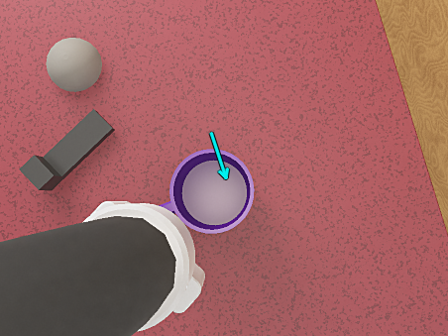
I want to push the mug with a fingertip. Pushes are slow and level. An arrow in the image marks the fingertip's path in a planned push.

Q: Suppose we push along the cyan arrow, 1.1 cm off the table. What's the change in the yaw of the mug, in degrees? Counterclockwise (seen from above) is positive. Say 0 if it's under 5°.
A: -38

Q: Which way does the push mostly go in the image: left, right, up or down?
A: down

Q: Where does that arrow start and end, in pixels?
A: From [211, 133] to [226, 177]
